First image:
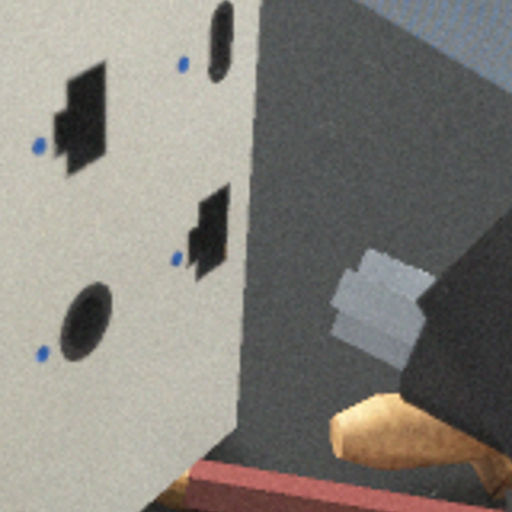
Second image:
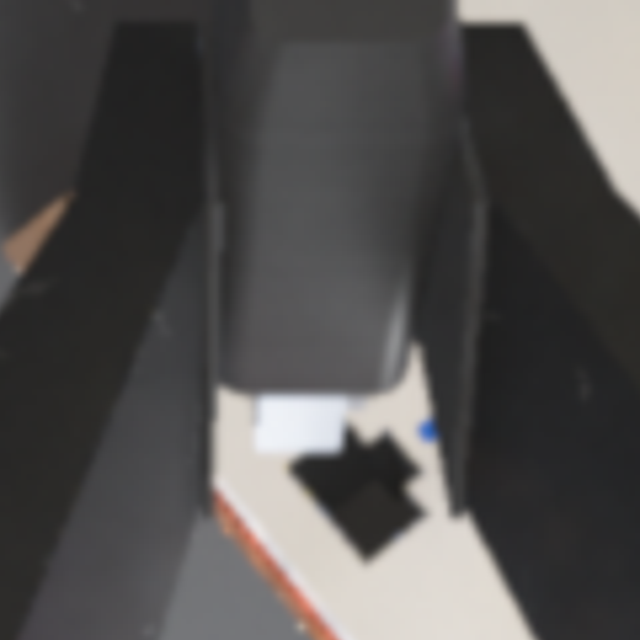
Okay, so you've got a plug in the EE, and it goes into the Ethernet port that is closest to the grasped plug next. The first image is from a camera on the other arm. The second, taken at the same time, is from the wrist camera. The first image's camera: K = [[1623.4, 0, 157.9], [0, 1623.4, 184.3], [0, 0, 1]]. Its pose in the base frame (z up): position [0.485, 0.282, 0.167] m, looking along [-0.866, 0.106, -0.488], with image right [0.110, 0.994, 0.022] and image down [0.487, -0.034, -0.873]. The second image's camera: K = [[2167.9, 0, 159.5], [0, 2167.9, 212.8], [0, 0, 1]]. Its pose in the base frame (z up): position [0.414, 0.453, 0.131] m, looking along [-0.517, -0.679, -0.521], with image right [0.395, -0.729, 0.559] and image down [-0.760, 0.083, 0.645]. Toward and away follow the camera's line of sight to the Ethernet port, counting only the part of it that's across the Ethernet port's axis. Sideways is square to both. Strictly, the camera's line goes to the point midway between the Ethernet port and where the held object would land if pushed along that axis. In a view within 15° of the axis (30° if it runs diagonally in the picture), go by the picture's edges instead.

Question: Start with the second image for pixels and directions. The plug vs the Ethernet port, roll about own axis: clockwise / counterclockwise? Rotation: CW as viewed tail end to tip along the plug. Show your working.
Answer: Across its tip, its midline runs from x=239, y=385 to x=349, y=385
Matched to the Ethernet port, that would run from x=250, y=413 to x=338, y=357
So it's rolled about 35° clockwise
Final answer: Clockwise
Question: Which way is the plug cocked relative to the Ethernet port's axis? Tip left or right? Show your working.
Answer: Tip at x=294, y=385
30 mm back along its center line: x=317, y=185
If it were straight, that would be at x=198, y=216
The difference has a component of 118.6 px right
At about 14.63 px/mm, that's 118.6 / 14.63 = 8.1 mm
Its tail end leans asin(8.1 / 30) = 16° that way, so its tip points left
Final answer: Left
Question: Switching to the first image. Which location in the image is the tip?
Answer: x=363, y=296
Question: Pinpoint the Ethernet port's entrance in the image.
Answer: x=212, y=232
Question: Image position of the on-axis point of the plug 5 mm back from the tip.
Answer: x=392, y=309
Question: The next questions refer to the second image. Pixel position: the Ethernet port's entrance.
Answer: x=355, y=490
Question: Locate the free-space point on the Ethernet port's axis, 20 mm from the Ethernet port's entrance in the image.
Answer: x=307, y=406
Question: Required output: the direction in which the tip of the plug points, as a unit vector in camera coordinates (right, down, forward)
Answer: [0.00, 0.52, 0.85]
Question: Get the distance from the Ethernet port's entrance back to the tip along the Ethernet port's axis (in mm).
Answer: 23.0 mm
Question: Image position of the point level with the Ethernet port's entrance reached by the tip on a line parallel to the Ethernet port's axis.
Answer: x=350, y=484
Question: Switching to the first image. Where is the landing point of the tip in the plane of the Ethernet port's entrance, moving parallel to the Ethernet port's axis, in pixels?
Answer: x=212, y=237
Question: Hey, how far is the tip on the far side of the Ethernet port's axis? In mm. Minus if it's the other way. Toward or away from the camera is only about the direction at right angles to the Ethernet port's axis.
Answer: 0.4
